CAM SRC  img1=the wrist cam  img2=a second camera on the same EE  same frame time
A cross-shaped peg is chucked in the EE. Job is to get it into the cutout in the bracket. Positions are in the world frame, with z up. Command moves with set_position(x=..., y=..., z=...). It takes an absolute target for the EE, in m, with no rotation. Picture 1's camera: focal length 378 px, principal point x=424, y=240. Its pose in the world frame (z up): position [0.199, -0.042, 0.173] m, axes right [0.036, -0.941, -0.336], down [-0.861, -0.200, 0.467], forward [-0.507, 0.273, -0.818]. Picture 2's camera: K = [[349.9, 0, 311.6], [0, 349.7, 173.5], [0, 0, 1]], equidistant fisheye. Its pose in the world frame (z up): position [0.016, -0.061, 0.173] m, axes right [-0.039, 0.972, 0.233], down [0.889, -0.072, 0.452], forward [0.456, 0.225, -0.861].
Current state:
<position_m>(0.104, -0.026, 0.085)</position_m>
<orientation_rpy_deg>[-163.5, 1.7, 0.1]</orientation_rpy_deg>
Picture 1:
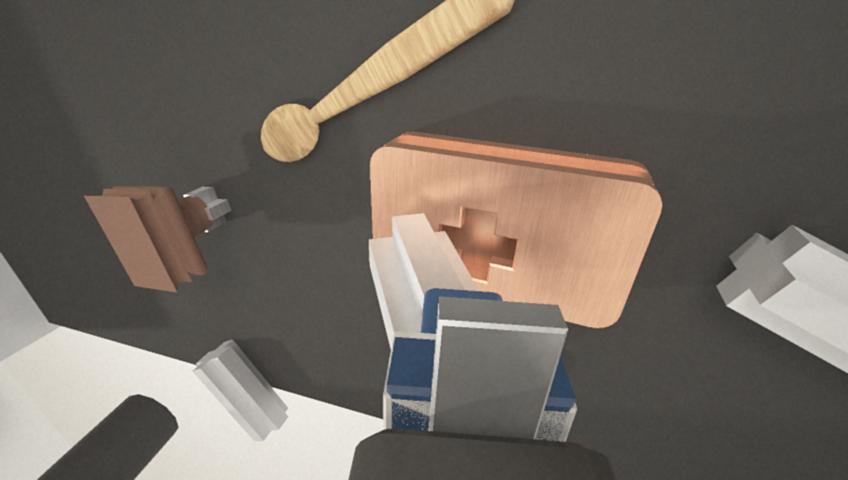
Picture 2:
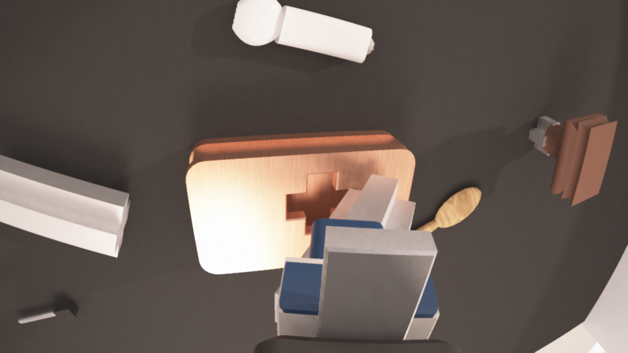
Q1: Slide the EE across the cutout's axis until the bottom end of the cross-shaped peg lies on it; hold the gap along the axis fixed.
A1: set_position(x=0.106, y=-0.054, z=0.085)
